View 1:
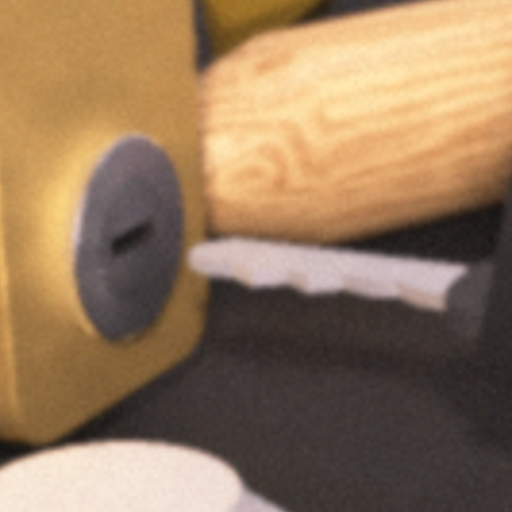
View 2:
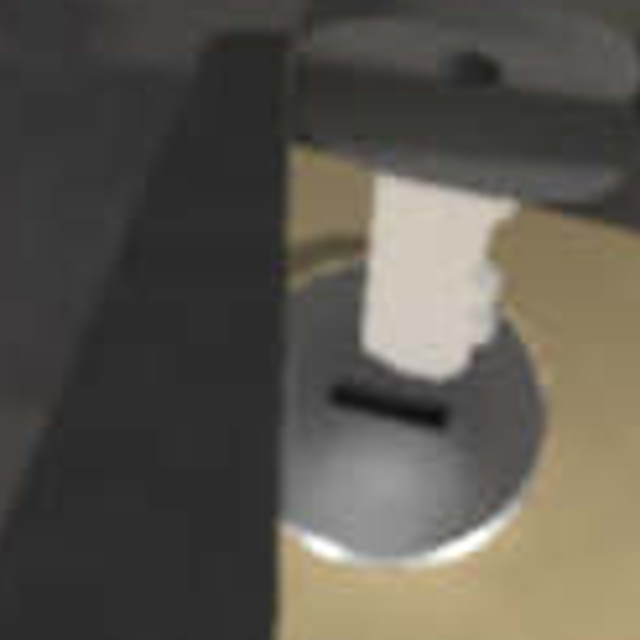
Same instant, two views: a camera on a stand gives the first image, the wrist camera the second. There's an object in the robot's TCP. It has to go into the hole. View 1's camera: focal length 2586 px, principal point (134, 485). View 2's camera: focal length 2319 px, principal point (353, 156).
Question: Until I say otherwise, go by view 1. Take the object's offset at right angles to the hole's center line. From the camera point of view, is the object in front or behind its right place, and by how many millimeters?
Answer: In front, 1.3 mm
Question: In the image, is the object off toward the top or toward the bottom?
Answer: Bottom
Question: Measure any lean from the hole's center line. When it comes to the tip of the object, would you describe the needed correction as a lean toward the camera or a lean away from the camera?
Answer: Away
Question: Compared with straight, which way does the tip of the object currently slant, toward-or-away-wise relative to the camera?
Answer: Toward the camera
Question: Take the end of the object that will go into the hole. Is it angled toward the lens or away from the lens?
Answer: Toward the lens
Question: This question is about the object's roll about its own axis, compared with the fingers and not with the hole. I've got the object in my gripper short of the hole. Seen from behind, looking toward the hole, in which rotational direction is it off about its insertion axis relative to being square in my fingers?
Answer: Clockwise
